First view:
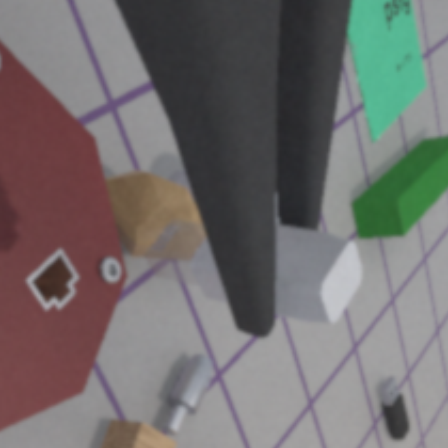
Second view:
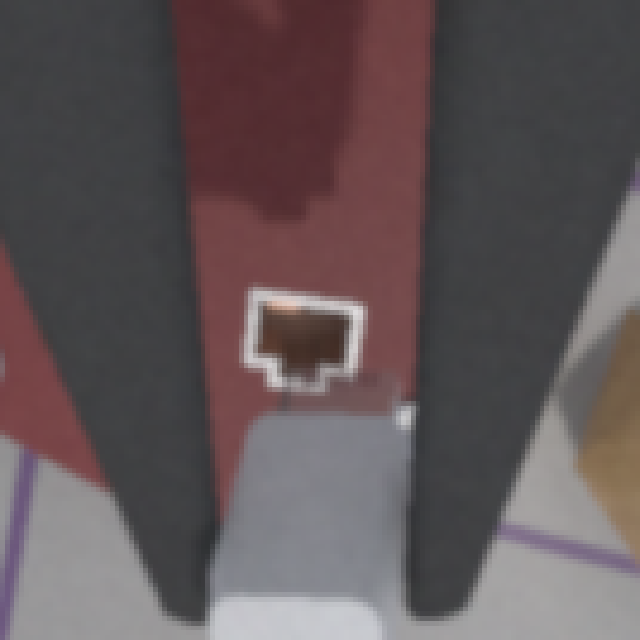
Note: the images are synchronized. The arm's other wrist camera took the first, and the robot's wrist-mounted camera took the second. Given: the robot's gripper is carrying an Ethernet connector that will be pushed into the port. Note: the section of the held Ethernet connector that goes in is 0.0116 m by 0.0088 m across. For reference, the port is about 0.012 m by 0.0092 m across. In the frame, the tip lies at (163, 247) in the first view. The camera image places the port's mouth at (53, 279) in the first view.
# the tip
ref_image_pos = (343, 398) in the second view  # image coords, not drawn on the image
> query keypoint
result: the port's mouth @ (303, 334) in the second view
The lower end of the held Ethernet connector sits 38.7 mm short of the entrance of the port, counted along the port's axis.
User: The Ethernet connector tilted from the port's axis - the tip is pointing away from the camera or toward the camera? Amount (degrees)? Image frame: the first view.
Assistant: toward, 1°
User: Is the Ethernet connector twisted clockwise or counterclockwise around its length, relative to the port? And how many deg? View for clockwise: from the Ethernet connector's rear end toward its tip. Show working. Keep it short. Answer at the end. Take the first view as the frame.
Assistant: Across its tip, its midline runs from (149, 265) to (177, 230)
Matched to the port, that would run from (148, 262) to (178, 233)
So it's rolled about 9° counterclockwise
=> counterclockwise, 9°
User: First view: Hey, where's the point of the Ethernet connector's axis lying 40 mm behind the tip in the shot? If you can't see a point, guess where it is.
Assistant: (314, 277)
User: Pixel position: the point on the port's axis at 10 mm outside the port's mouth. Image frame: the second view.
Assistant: (303, 358)
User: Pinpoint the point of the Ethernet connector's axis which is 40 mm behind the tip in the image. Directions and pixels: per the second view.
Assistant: (304, 611)
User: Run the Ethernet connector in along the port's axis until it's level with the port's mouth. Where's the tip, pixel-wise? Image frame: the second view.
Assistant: (336, 299)
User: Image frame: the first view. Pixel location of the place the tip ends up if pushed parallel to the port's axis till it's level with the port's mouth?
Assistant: (51, 255)
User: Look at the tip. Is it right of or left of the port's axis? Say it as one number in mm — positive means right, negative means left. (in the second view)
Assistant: 4.3
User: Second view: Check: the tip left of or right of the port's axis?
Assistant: right
